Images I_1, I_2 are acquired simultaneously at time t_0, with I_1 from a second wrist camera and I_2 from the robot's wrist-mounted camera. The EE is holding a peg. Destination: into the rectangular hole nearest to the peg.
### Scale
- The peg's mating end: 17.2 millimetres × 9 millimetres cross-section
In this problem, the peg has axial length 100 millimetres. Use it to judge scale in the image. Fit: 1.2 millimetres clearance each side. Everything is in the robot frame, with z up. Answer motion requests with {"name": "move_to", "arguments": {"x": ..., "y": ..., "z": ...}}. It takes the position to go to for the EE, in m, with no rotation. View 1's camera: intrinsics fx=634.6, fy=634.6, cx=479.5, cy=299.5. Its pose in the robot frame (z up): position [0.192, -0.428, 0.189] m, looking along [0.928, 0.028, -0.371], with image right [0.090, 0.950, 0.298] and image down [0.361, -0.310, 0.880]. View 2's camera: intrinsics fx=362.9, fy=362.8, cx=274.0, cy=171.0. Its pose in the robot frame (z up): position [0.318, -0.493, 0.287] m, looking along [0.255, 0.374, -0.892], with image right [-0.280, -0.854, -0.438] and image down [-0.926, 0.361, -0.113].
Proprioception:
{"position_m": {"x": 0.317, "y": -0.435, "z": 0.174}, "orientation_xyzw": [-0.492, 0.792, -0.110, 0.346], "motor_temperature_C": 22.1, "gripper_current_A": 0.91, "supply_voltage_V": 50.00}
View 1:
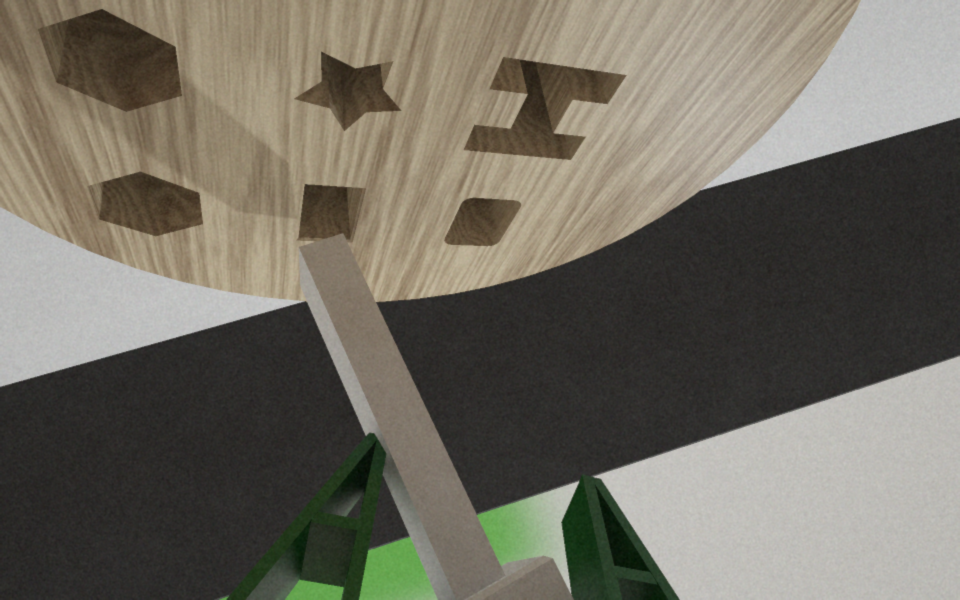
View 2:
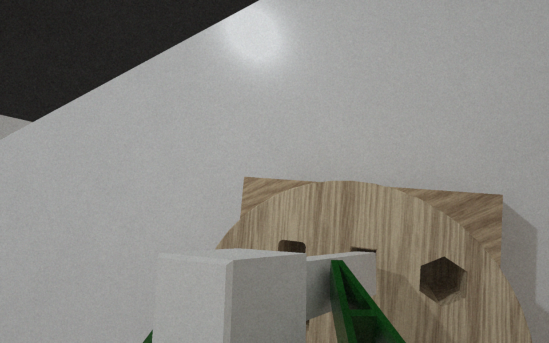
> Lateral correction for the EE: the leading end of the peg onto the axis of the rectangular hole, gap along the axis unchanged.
{"name": "move_to", "arguments": {"x": 0.317, "y": -0.433, "z": 0.174}}
